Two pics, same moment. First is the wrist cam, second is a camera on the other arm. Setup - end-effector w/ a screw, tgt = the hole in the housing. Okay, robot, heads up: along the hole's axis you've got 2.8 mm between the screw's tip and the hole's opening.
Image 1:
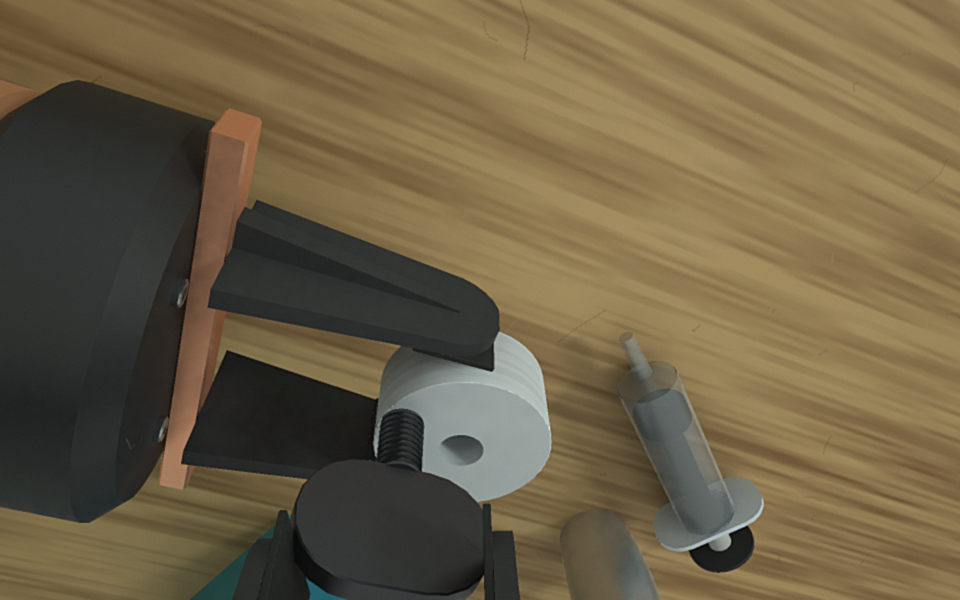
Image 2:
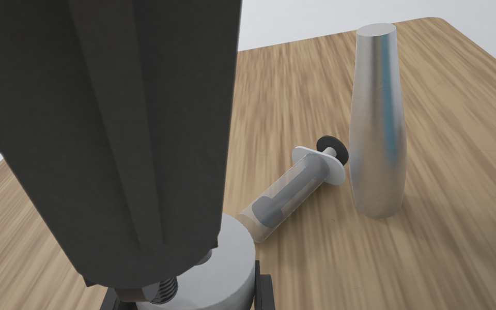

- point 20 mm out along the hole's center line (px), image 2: [189, 196]
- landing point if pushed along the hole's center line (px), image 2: [162, 297]
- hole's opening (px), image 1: [460, 450]
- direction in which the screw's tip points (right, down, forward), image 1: [-0.03, -0.60, 0.80]
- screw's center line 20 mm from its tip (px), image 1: [394, 516]
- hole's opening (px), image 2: [195, 252]
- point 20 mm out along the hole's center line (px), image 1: [461, 541]
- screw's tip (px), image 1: [402, 422]
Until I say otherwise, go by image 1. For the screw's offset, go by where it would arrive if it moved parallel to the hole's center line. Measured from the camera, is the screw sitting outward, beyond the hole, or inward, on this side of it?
Inward
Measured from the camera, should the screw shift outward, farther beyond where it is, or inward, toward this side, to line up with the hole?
Outward
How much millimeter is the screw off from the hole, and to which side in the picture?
11 mm to the left
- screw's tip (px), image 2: [161, 290]
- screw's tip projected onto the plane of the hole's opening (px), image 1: [403, 411]
